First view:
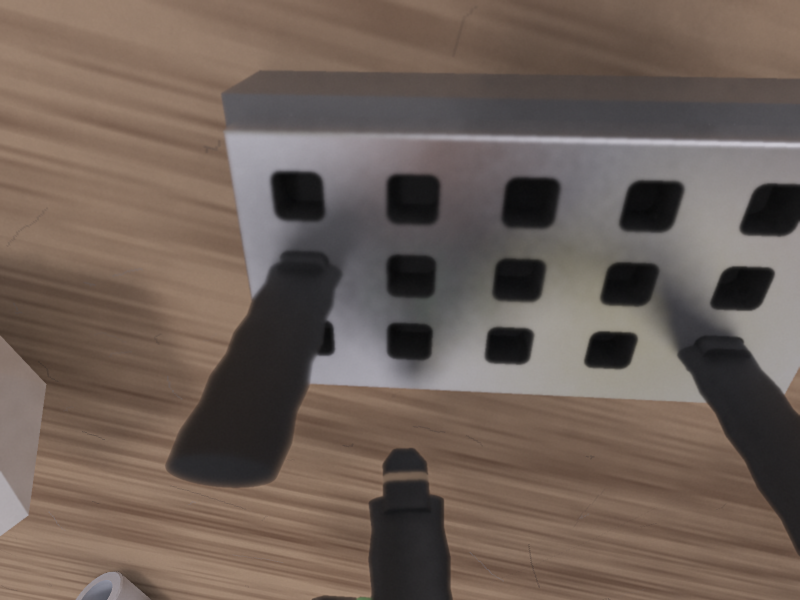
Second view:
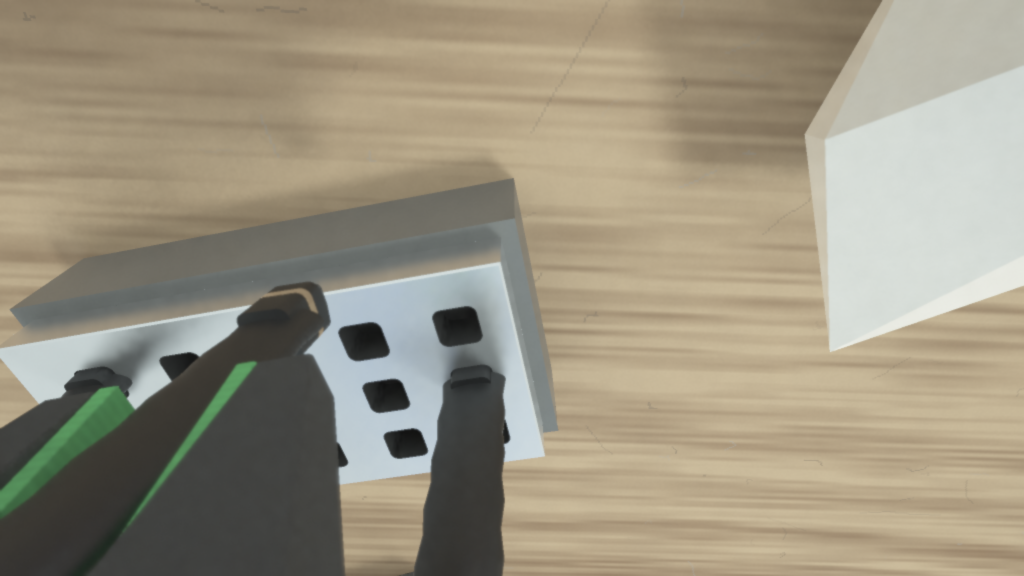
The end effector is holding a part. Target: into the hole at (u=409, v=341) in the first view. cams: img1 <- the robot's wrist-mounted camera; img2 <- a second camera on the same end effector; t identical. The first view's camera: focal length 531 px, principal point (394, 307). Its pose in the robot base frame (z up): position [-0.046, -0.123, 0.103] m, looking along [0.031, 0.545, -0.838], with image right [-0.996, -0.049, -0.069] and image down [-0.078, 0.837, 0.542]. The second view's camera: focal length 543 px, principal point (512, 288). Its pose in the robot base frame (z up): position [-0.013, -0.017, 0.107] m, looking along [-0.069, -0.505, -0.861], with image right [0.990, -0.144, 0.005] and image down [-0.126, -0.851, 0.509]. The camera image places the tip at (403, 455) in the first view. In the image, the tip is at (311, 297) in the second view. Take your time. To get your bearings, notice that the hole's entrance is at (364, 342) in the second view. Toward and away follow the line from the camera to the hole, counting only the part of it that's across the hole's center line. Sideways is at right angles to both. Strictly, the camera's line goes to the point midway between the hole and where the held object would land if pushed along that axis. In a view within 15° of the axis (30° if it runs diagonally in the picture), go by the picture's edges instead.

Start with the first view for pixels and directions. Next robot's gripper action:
Swing the part's rear end 6 deg to the left and 8 deg toward the viewer, pivoting on its tip. Shift the part 16.0 mm toward the viewer. Then guide it straight in.
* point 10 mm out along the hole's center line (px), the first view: (406, 380)
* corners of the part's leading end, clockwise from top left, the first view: (391, 448), (416, 447), (415, 461), (392, 462)
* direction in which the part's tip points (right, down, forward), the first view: [-0.03, -0.65, 0.76]
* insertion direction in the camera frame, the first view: [0.07, -0.54, 0.84]
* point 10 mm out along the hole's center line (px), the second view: (349, 379)
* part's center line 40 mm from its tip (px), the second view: (72, 519)
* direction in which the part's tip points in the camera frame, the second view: [0.12, -0.40, 0.91]
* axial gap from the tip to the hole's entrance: 10.7 mm
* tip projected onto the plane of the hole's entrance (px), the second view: (332, 262)
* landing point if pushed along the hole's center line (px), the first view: (407, 410)

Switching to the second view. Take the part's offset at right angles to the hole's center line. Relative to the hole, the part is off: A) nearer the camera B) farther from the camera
A

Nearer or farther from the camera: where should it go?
farther
